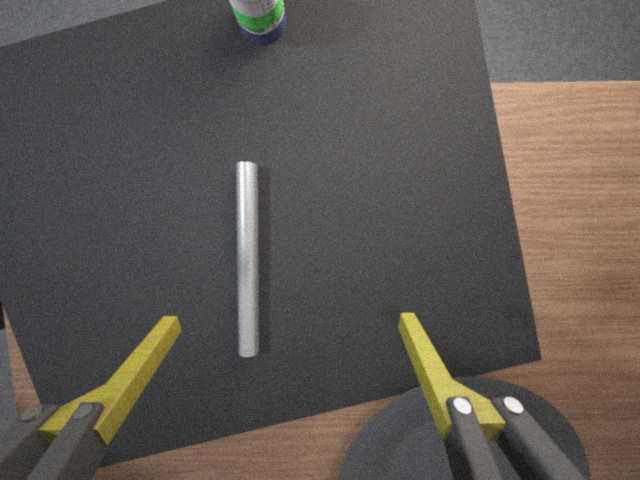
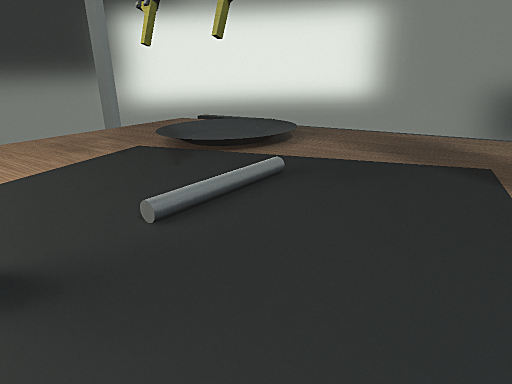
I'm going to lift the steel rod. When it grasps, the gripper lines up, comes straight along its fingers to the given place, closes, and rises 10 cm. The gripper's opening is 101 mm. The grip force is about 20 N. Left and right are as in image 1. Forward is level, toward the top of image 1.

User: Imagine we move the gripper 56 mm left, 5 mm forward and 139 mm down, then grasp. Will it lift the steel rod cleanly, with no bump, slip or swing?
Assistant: Yes

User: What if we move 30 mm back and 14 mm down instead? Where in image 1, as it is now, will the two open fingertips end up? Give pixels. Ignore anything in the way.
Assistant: (196, 368) and (389, 365)

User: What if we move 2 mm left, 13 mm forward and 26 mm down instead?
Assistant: (199, 282) and (381, 279)

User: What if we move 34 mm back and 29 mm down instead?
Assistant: (208, 360) and (382, 358)

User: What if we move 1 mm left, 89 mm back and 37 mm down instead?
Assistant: (215, 436) and (375, 434)

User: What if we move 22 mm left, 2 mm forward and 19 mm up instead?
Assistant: (96, 338) and (358, 334)

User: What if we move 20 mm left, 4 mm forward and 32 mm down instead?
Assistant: (174, 295) and (348, 293)

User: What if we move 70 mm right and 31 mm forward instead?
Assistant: (332, 256) and (557, 253)

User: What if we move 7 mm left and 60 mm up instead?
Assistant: (6, 434) and (453, 428)
